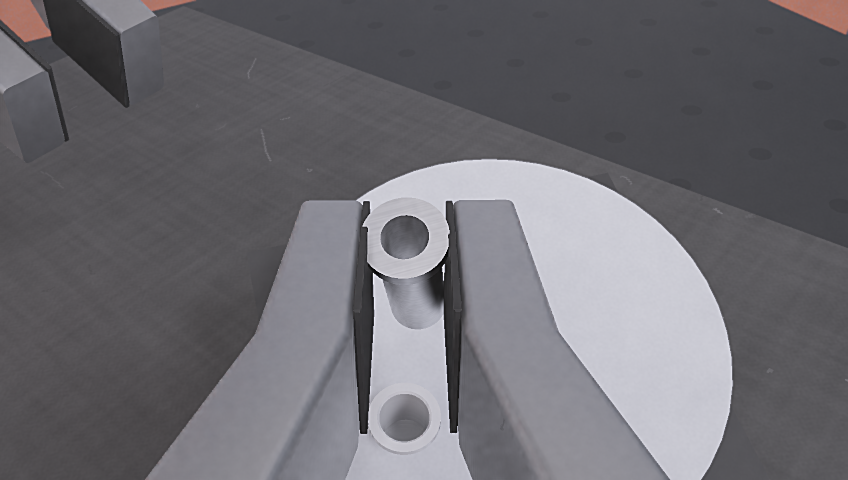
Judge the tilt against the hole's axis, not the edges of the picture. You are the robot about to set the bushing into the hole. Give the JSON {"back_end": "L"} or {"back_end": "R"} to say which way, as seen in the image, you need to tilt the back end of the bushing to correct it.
{"back_end": "R"}
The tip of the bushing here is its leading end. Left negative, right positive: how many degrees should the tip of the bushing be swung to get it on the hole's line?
-5°
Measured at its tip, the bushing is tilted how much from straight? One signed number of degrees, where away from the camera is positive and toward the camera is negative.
+8°
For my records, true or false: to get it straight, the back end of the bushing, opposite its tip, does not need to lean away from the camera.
False
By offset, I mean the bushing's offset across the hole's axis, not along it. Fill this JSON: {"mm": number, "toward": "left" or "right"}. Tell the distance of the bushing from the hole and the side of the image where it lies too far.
{"mm": 2.5, "toward": "right"}
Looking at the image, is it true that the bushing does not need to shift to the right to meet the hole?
Yes
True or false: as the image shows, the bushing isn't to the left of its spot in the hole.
True
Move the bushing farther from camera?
No
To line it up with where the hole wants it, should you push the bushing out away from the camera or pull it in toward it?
Pull in
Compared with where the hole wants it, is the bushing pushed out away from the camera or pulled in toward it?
Pushed out
